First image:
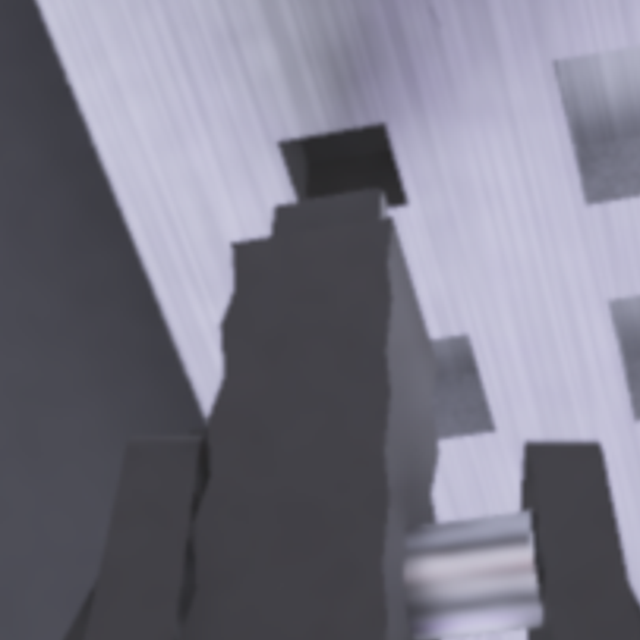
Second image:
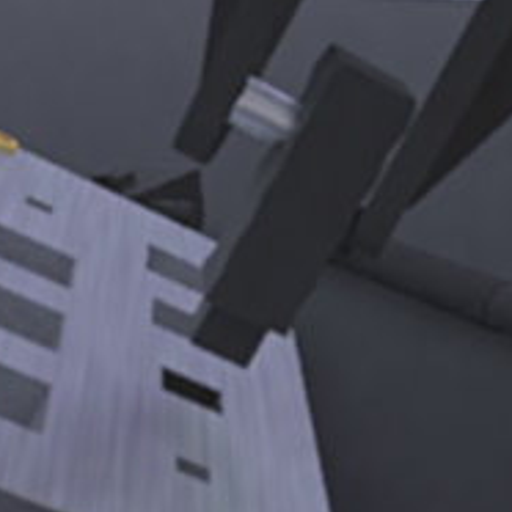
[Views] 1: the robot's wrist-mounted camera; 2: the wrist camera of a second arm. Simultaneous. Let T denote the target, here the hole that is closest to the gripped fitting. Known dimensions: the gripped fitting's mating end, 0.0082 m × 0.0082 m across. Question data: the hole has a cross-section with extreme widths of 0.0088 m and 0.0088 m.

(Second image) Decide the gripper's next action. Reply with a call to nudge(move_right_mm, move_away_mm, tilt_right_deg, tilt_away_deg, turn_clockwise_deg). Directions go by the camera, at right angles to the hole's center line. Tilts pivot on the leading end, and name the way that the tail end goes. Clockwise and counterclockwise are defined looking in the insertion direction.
nudge(-0.1, 0.0, -1, 0, 0)

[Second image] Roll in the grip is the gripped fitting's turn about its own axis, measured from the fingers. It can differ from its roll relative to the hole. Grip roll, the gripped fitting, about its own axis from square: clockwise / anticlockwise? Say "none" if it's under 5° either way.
anticlockwise

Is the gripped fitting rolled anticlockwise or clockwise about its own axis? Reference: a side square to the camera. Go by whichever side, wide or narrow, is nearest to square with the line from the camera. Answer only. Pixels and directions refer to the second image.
anticlockwise
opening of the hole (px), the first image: (343, 173)
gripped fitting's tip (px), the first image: (340, 234)
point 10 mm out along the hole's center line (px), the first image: (340, 264)
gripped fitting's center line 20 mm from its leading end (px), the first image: (329, 450)
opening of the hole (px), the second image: (191, 390)
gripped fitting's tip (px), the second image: (216, 346)
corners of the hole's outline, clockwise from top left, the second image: (161, 365), (221, 391), (223, 416), (160, 389)
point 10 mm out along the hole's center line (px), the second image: (227, 326)
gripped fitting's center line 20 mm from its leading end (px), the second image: (290, 218)
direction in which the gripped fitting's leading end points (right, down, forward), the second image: [-0.52, 0.84, 0.15]
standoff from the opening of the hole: 7 mm
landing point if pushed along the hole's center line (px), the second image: (192, 390)
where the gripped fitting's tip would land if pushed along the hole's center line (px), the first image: (342, 173)

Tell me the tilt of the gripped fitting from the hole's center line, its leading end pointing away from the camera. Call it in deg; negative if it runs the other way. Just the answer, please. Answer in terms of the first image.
0
